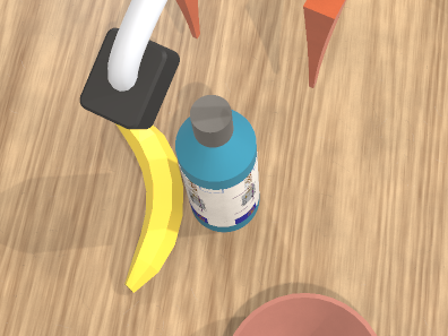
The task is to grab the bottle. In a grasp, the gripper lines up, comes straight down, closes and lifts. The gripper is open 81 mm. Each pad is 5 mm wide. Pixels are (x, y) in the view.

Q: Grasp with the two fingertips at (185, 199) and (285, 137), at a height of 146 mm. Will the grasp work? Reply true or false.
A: false
